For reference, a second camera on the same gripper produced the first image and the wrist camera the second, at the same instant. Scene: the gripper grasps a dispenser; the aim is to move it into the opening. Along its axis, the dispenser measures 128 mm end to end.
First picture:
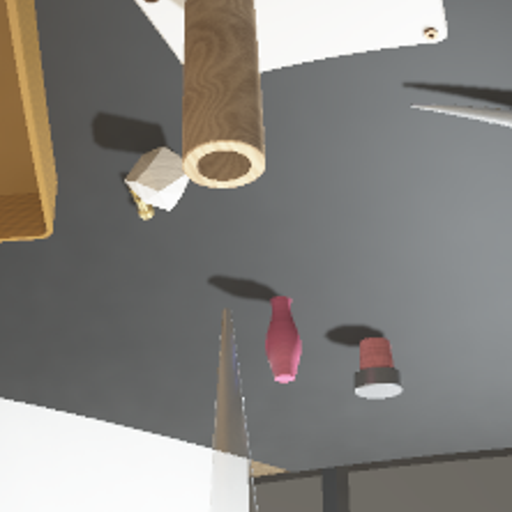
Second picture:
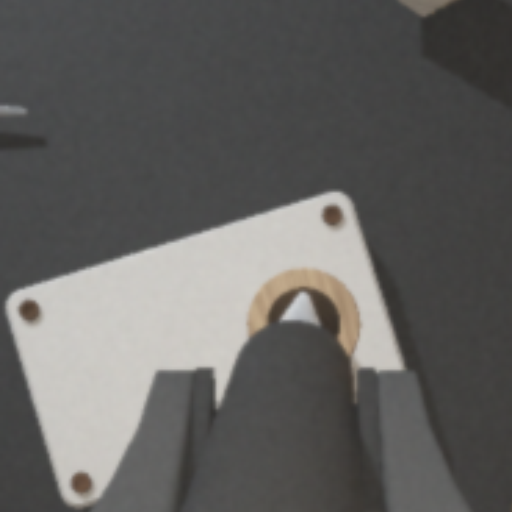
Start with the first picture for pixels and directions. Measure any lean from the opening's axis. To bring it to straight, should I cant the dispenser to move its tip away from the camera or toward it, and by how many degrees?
Tip toward the camera, 17°
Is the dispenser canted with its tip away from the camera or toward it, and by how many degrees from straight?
Tip away from the camera, 17°
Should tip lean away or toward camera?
toward
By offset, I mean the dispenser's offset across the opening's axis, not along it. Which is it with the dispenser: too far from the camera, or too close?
Too close to the camera, 1 mm.
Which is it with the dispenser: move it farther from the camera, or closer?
Move it farther from the camera, 1 mm.
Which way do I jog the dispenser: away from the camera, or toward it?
away
